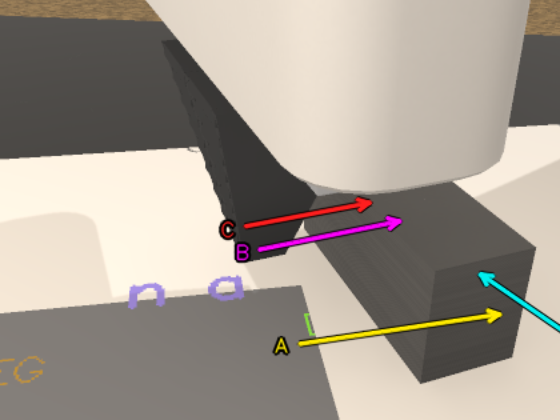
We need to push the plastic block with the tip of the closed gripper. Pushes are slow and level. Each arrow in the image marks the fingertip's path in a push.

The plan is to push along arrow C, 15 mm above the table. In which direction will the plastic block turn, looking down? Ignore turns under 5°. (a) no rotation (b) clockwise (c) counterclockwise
b

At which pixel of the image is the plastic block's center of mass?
(397, 235)

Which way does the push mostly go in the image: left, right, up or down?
right

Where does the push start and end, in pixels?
From (245, 226) to (369, 202)
